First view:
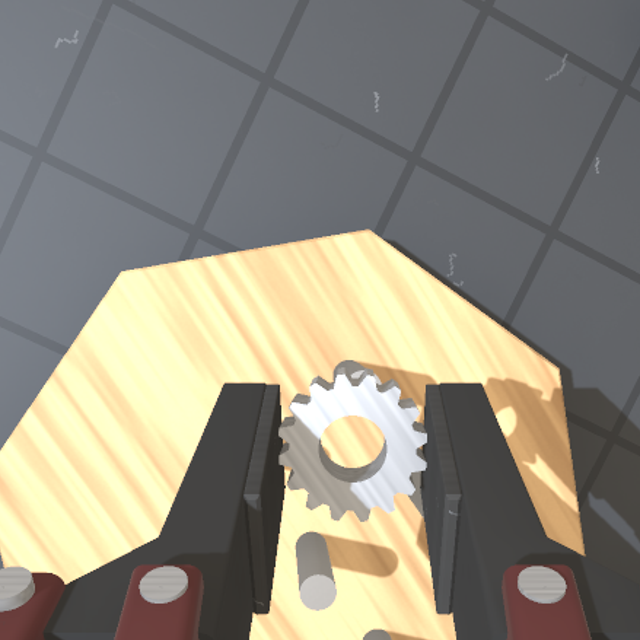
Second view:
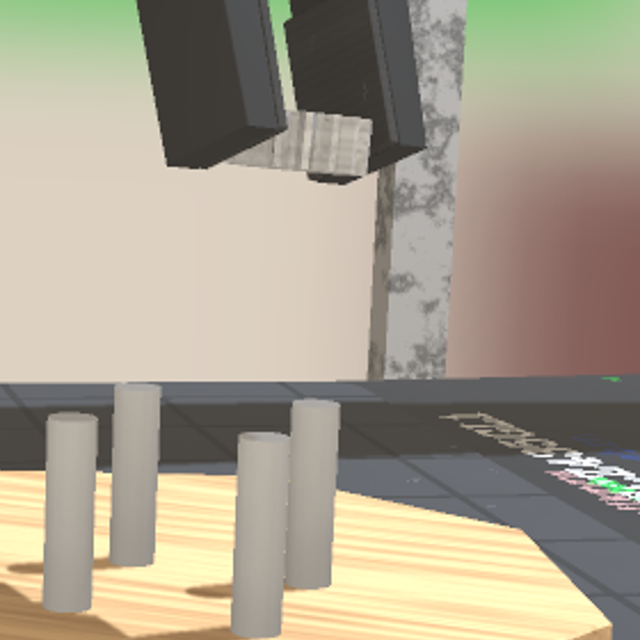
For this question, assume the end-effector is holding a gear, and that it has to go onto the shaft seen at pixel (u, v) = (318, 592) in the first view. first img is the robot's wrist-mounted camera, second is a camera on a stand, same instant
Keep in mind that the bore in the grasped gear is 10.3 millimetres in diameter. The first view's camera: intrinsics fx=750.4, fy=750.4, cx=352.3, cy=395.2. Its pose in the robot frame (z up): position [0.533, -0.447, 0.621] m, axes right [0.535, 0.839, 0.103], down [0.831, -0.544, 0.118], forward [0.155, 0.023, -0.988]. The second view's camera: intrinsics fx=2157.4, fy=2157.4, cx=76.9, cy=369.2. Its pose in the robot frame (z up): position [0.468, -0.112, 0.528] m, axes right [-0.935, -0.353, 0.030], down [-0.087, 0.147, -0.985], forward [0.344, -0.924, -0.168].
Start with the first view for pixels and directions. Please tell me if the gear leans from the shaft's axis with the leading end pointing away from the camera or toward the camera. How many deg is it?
toward, 0.5 degrees

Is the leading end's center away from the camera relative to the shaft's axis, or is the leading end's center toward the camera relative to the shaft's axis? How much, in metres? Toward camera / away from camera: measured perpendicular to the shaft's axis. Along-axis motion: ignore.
toward, 0.0405 m

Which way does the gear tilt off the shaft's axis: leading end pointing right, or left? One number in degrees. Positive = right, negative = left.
6.2

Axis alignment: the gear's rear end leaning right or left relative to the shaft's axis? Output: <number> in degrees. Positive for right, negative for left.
-6.2

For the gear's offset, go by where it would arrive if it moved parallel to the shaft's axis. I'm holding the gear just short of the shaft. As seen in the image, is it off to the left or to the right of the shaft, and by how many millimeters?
To the right, 13.6 mm
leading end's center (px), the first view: x=352, y=437
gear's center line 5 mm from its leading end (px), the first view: x=352, y=443
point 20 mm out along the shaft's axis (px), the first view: x=324, y=631
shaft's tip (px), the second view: x=137, y=386
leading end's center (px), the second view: x=295, y=169
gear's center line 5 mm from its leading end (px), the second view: x=298, y=138
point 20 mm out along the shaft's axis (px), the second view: x=141, y=276
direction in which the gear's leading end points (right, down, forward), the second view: [-0.09, 0.99, 0.08]
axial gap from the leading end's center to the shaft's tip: 0.0425 m
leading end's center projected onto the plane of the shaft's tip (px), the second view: x=283, y=429
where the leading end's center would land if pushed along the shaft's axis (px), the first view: x=332, y=403
